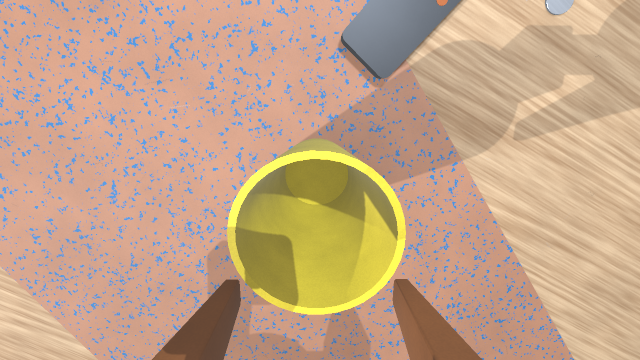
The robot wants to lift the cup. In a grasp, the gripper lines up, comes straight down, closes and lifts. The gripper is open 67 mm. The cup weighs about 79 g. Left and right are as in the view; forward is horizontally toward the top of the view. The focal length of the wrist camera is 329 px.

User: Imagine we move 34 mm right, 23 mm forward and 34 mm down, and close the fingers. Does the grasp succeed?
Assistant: Yes.
